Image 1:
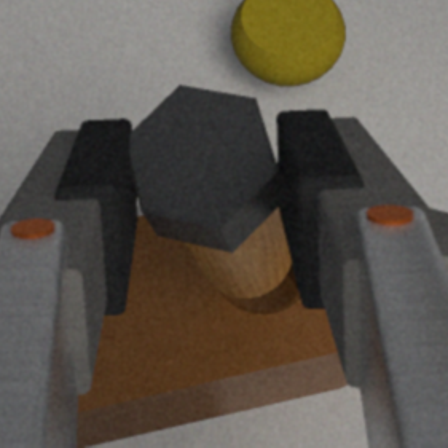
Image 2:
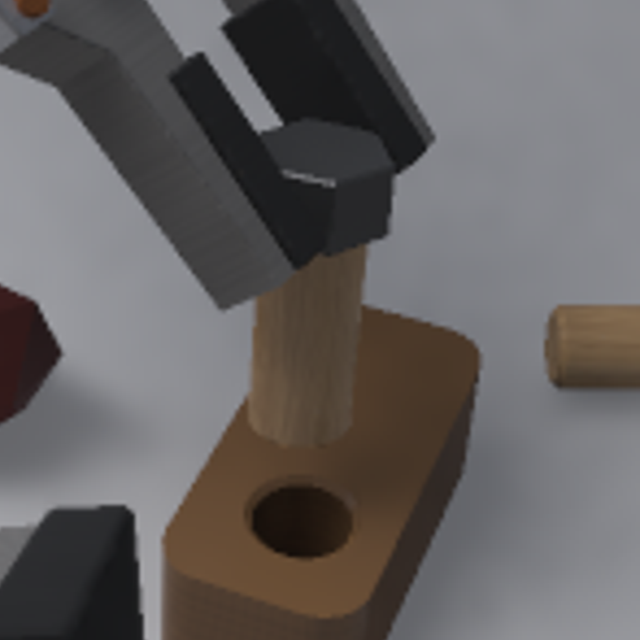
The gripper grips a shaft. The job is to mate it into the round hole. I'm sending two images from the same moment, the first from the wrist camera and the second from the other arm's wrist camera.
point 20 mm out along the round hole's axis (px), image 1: (263, 223)
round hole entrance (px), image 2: (303, 515)
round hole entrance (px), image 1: (261, 266)
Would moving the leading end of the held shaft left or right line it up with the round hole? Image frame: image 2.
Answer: right
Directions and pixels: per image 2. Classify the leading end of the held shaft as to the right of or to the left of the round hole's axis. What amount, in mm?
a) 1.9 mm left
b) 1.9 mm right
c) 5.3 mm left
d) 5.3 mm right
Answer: a
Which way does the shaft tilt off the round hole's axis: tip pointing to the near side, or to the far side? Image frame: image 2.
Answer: near side
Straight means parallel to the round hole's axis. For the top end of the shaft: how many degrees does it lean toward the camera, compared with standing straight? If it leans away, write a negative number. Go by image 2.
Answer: -9.9°
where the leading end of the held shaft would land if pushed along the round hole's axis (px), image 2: (292, 494)
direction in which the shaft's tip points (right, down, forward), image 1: [0.25, 0.44, 0.86]
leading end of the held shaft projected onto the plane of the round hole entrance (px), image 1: (245, 286)
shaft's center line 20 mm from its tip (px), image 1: (229, 217)
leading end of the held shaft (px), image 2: (298, 424)
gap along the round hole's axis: 15.6 mm
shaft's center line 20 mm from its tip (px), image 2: (307, 313)
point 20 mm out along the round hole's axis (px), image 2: (310, 425)
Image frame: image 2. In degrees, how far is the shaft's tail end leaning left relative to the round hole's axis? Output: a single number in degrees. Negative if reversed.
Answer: -0.3
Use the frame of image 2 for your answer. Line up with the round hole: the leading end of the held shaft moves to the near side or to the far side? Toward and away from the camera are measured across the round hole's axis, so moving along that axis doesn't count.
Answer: near side
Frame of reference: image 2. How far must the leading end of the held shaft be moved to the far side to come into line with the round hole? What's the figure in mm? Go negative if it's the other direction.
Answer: -4.7
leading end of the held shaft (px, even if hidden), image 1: (246, 254)
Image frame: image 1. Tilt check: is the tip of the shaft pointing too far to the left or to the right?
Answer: right
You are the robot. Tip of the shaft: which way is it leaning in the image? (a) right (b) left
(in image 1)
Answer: a
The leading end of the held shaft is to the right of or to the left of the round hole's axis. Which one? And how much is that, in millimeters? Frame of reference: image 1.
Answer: 2.7 mm left
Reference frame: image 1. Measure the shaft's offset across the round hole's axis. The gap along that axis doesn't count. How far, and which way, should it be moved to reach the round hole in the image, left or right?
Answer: 2.7 mm right
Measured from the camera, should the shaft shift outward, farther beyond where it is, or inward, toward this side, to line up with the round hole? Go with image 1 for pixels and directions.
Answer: Outward
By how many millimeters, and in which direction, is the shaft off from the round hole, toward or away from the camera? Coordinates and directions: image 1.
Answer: 4.2 mm toward the camera
